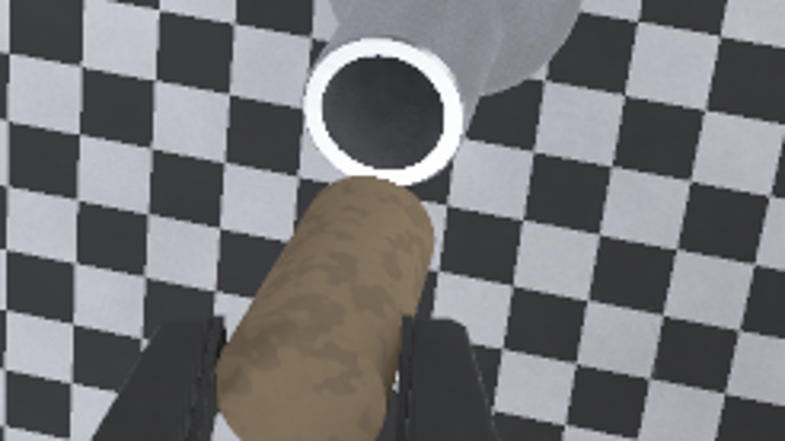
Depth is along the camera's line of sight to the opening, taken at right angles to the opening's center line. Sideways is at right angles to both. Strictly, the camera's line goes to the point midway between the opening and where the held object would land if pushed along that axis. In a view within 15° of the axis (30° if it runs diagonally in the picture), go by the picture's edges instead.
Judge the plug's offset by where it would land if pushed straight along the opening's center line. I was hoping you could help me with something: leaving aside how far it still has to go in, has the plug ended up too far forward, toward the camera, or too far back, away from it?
forward
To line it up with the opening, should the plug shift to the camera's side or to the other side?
the other side
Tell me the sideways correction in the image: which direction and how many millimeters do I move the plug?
Left, 3.7 mm
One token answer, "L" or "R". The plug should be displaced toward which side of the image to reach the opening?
L
